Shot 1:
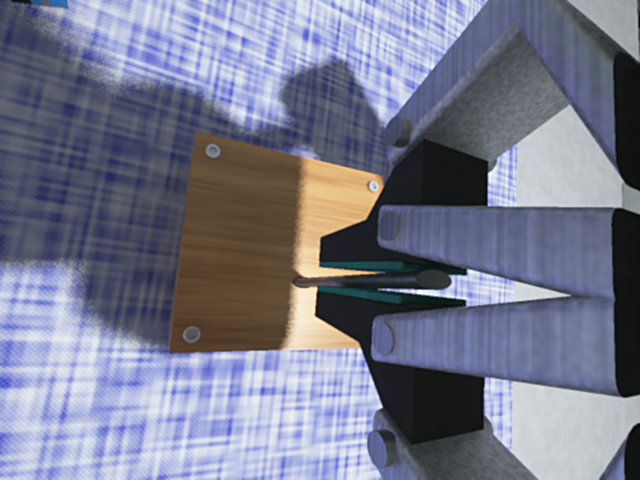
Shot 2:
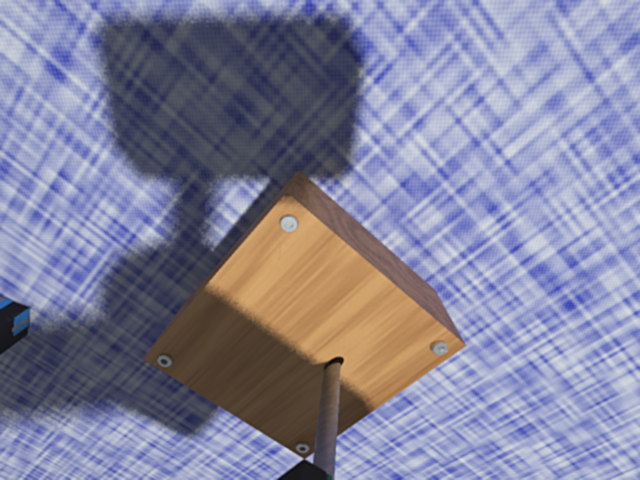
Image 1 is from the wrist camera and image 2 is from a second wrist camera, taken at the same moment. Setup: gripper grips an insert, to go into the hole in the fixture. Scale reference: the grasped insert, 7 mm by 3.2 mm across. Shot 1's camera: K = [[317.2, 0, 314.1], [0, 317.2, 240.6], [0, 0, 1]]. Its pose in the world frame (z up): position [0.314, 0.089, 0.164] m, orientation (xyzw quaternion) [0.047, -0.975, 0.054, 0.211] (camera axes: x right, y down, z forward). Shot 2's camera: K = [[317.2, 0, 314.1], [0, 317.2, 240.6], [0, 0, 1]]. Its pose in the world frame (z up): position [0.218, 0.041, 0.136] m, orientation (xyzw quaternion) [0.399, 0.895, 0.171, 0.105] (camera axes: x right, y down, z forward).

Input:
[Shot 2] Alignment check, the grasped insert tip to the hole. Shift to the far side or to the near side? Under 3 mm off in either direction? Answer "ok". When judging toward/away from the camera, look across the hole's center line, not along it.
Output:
ok

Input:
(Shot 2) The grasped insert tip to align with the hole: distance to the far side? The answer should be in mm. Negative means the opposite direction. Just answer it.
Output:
-0.5

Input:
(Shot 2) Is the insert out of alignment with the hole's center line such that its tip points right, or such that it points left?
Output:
Right

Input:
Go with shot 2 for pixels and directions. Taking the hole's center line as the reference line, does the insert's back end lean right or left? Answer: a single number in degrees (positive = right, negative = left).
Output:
-4

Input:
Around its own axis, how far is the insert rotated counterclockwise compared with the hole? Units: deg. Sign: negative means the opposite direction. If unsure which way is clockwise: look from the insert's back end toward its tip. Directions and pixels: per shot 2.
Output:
0

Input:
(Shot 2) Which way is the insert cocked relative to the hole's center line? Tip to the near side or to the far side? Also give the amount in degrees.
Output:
Near side, 1°

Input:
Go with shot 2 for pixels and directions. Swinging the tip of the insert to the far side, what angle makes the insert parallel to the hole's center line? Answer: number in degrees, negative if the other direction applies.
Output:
1
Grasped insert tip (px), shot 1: x=303, y=282
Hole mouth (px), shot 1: x=303, y=282
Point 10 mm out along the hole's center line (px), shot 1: x=315, y=283
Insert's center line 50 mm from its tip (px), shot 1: x=386, y=280
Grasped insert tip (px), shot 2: x=332, y=369
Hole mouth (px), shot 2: x=333, y=364
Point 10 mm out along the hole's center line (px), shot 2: x=333, y=391
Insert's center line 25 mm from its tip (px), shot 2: x=324, y=453
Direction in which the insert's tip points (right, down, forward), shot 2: [0.12, -0.41, 0.90]
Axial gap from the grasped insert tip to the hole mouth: 1.5 mm
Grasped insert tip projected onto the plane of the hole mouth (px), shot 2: x=332, y=365
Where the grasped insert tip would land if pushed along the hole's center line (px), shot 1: x=301, y=282
